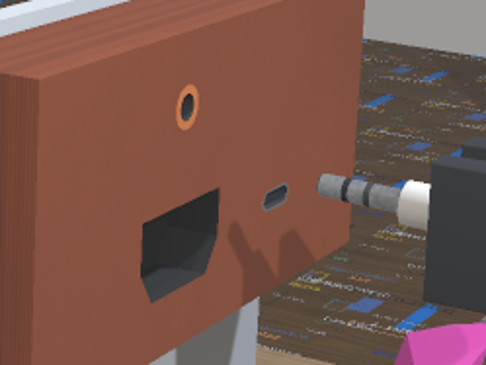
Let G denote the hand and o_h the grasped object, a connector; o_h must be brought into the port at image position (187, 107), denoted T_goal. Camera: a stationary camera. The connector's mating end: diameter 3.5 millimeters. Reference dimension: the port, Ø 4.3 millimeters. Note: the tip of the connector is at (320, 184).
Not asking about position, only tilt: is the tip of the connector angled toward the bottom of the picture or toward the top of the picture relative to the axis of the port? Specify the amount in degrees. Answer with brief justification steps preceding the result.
Tip at (320, 184)
10 mm back along its center line: (381, 197)
If it were straight, that would be at (382, 195)
The difference has a component of 1.7 px toward the bottom of the picture
At about 6.89 px/mm, that's 1.7 / 6.89 = 0.2 mm
Its rear end leans asin(0.2 / 10) = 1° that way, so its tip points toward the top of the picture
Final answer: 1° up
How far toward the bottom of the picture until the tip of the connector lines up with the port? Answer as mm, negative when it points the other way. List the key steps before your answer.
Tip at (320, 184), port at (187, 107)
Gap along the axis ≈ 21.2 mm
Pushed straight in, it lands at (193, 160)
Its miss has a component of 51.2 px toward the bottom of the picture
Scale that way ≈ 6.65 px/mm
Offset = 51.2 / 6.65 = 7.7 mm
Final answer: -7.7
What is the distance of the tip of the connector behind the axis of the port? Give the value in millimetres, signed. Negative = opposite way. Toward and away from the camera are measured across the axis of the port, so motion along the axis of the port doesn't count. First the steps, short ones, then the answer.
Tip at (320, 184), port at (187, 107)
Gap along the axis ≈ 21.2 mm
Pushed straight in, it lands at (193, 160)
Its miss has a component of 15.4 px away from the viewer
Scale that way ≈ 3.0 px/mm
Offset = 15.4 / 3.0 = 5.1 mm
Final answer: 5.1
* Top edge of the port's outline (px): (189, 93)
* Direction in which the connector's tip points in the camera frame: [-0.89, -0.18, 0.42]
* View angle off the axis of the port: 63°
